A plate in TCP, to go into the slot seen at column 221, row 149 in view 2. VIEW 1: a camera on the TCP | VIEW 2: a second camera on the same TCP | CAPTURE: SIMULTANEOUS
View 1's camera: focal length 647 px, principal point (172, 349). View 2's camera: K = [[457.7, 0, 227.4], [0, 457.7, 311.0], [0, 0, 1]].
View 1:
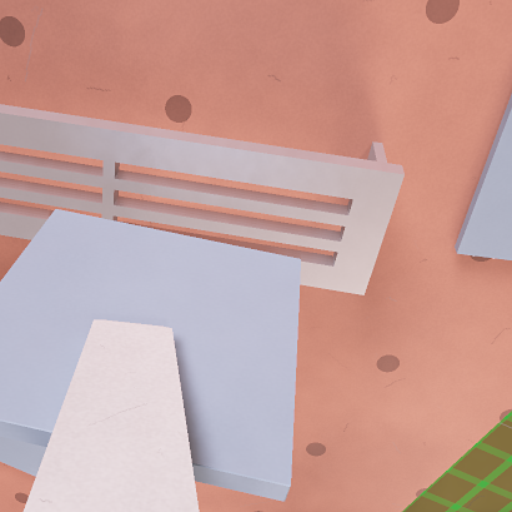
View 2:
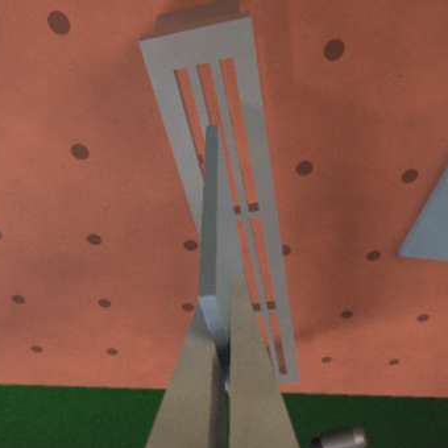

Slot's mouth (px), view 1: (227, 215)
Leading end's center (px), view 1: (175, 240)
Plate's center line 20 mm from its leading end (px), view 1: (161, 278)
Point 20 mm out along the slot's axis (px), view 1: (219, 250)
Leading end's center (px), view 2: (227, 202)
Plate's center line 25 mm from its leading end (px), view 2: (227, 245)
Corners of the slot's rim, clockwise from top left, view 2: (196, 65), (209, 62), (241, 213), (230, 215)
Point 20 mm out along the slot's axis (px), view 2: (222, 177)
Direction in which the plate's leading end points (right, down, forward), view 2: [-0.01, -0.77, 0.63]
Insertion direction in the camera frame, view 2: [-0.02, -0.76, 0.65]
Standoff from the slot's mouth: 19.5 mm
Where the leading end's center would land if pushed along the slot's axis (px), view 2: (226, 174)
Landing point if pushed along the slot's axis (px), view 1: (186, 207)
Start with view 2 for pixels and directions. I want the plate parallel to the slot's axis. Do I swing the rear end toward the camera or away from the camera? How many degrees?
1° toward
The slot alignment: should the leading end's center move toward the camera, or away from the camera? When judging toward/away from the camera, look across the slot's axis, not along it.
Toward
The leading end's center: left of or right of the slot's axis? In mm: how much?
1.5 mm right
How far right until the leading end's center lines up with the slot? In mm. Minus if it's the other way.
-1.5
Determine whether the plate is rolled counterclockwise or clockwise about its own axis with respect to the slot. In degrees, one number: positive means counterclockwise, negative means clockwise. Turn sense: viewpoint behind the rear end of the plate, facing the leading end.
-2
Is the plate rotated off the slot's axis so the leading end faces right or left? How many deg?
1° right
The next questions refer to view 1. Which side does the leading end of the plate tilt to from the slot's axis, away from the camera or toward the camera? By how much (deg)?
1° away
